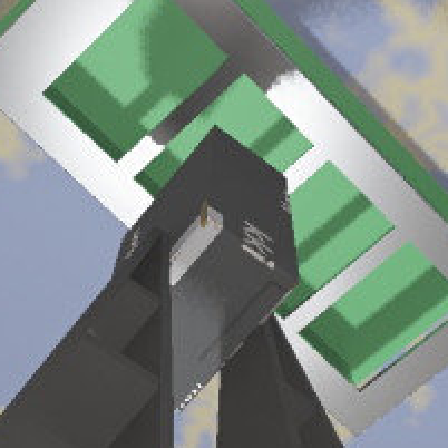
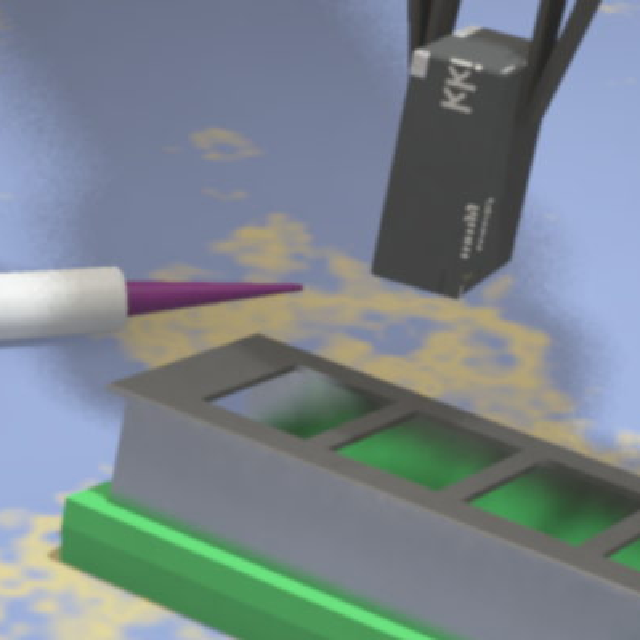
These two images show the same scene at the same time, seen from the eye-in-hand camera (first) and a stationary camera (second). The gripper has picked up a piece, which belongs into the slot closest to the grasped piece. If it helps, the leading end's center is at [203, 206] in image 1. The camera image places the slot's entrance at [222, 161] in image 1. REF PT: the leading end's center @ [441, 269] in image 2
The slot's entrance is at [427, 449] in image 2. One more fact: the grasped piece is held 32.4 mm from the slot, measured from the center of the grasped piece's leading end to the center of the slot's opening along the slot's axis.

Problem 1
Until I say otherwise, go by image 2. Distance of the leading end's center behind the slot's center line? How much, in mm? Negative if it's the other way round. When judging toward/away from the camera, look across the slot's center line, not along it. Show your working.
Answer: Image 2: leading end at [441, 269], slot at [427, 449]
Image 1: leading end at [203, 206], slot at [222, 161]
Let g be the gap along the axis, d the offset away from image 2's camera, and s the offset to the right in image 2
s ≈ -4.7 mm
In image 2 it looks 31.1 mm out along the axis: 0.94 g + 0.33 d = 31.1
In image 1 it looks 8.0 mm out along the axis: 0.34 g - 0.87 d + 0.36 s = 8.0
Solving: g = 32.5 mm, d = 1.6 mm
Final answer: 1.6
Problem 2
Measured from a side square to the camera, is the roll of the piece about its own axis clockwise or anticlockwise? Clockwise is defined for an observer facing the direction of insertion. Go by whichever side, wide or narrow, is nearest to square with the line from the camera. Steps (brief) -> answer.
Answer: Across its leading end, its midline runs from [401, 257] to [482, 281]
Square to the camera, that would run from [398, 261] to [484, 277]
So it's rolled about 16° clockwise
Final answer: clockwise
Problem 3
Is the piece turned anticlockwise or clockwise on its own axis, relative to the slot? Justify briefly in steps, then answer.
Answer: Across its leading end, its midline runs from [401, 257] to [482, 281]
Matched to the slot, that would run from [404, 256] to [479, 282]
So it's rolled about 9° anticlockwise
Final answer: anticlockwise
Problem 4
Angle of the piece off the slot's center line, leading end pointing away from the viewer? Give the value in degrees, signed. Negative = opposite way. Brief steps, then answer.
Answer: Leading end at [441, 269]
30 mm back along its center line: [476, 103]
If it were straight, that would be at [479, 102]
The difference has a component of 1.2 px toward the viewer
At about 1.27 px/mm, that's 1.2 / 1.27 = 0.9 mm
Its tail end leans asin(0.9 / 30) = 2° that way, so its leading end points away from the viewer
Final answer: 2
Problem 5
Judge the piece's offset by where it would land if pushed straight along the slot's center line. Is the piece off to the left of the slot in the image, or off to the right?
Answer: It's off to the left.
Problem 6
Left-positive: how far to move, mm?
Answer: -4.7 mm
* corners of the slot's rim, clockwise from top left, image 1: [130, 178], [244, 72], [315, 145], [202, 245]
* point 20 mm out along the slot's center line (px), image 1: [223, 196]
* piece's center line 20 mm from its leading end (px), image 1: [198, 256]
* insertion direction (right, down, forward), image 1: [0.01, -0.32, 0.95]
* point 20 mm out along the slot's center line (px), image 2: [451, 344]
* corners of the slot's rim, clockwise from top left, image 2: [326, 448], [418, 409], [524, 449], [437, 491]
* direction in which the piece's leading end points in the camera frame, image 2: [-0.15, 0.89, 0.44]
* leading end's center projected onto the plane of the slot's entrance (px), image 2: [402, 440]
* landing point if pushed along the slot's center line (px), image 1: [205, 147]
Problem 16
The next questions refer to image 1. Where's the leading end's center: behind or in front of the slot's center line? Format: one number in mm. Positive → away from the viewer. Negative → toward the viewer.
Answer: -3.3
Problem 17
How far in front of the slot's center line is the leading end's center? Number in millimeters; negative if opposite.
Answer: 3.3
